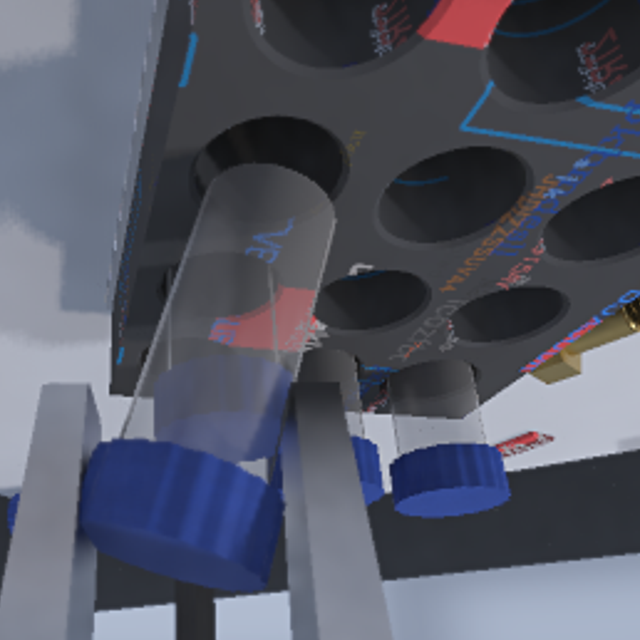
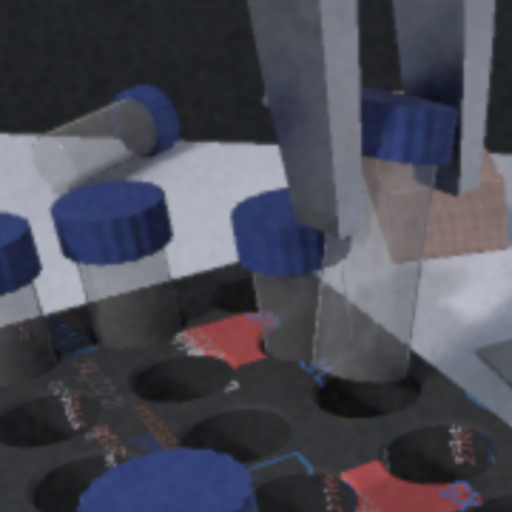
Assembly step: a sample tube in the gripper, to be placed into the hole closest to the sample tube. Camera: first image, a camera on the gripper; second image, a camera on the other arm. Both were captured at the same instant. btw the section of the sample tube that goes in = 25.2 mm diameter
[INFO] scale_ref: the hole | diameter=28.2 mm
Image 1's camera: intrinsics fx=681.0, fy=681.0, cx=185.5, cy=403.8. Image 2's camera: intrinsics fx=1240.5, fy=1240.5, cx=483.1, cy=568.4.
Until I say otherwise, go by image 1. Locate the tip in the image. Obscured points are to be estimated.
[270, 209]
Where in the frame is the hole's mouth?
[268, 179]
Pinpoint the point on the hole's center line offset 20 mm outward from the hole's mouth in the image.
[275, 266]
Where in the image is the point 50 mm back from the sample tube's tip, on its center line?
[198, 445]
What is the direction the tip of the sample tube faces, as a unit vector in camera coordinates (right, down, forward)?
[0.28, -0.88, 0.39]
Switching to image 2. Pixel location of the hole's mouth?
[368, 389]
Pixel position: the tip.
[359, 369]
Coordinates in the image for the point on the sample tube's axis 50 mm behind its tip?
[383, 177]
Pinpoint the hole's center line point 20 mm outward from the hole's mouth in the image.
[360, 320]
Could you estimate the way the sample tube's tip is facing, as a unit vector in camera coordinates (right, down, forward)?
[-0.16, 0.89, 0.43]
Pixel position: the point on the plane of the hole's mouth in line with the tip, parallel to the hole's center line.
[361, 386]
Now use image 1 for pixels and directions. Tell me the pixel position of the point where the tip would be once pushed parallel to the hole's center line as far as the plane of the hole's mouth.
[268, 188]
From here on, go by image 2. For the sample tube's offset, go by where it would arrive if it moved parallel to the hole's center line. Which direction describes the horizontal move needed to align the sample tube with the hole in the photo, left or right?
Right
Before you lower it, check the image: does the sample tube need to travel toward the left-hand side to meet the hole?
No
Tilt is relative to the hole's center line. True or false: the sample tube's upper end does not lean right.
false
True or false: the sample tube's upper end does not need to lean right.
true
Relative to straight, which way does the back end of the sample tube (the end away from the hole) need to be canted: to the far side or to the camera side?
Camera side
